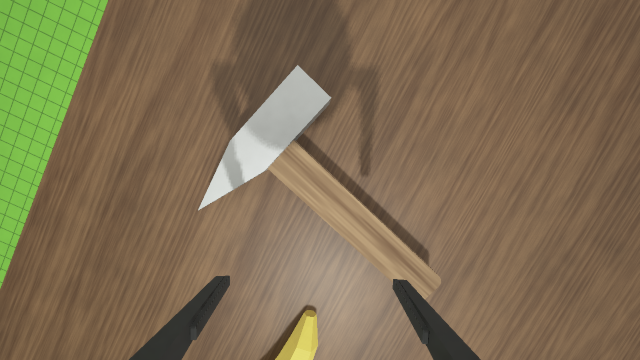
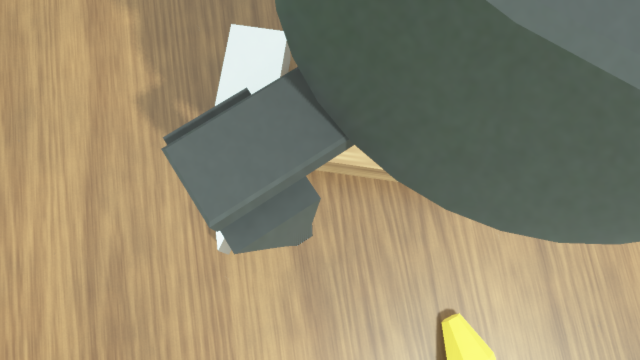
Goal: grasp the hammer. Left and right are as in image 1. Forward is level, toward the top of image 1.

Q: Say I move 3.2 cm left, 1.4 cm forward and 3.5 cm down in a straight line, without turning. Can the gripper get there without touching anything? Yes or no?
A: Yes
